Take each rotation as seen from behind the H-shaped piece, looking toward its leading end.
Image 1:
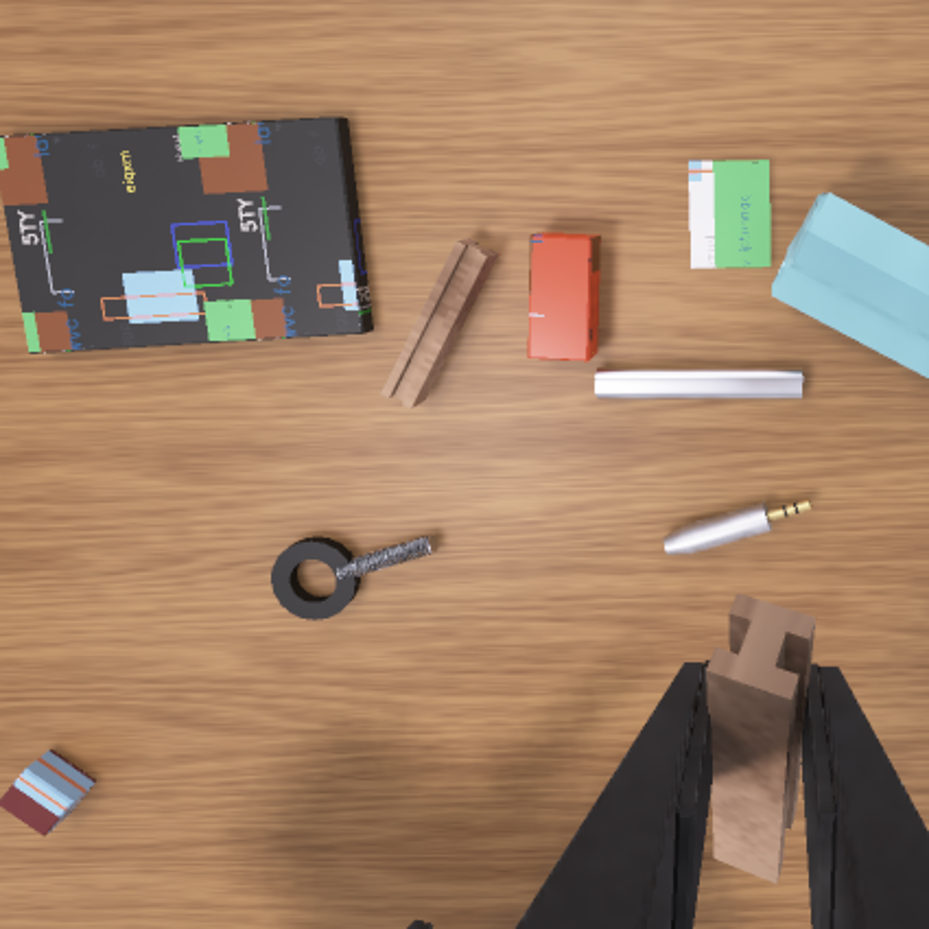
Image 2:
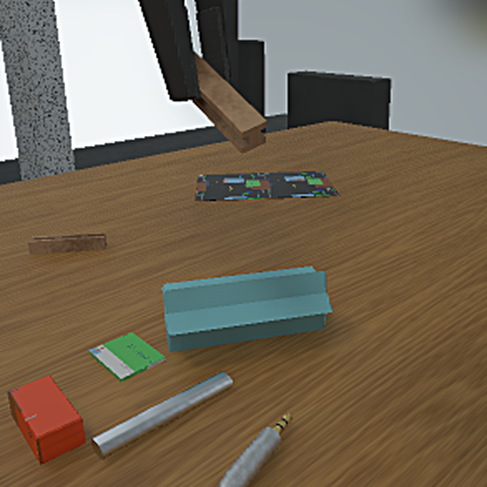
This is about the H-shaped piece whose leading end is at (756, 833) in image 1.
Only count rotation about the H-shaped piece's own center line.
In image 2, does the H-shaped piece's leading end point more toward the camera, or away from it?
Toward
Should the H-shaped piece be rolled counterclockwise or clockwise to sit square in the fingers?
Counterclockwise
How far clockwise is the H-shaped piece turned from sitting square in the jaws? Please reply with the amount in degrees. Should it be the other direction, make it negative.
17
